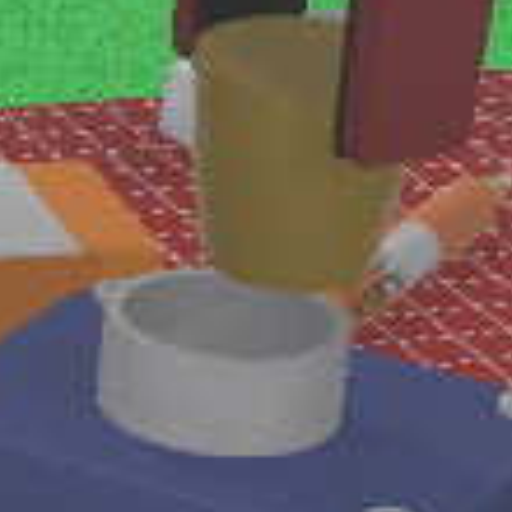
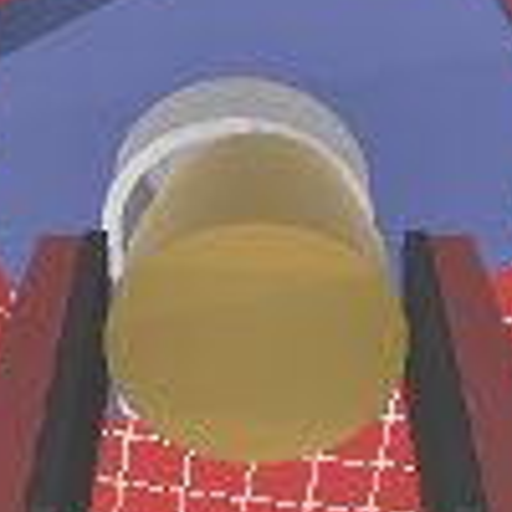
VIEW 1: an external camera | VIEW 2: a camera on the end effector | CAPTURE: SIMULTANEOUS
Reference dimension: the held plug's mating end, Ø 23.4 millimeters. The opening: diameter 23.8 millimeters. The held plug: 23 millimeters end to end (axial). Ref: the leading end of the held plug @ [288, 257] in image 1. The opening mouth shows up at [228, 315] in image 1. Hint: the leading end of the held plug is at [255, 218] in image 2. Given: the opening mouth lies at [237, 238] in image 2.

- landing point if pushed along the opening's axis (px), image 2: [257, 188]
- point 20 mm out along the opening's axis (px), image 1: [247, 144]
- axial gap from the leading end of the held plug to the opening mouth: 7 mm
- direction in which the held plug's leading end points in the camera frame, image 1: [-0.05, 0.87, 0.49]

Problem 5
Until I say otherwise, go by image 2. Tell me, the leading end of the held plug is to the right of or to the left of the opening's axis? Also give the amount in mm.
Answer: 2 mm right

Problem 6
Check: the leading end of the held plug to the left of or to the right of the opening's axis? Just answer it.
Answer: right
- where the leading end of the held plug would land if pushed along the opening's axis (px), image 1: [281, 314]

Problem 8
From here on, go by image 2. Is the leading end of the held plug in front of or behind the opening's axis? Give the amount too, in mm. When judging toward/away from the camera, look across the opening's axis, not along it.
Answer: 6 mm in front
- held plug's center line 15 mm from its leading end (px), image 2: [255, 297]
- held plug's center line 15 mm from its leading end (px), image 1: [302, 130]
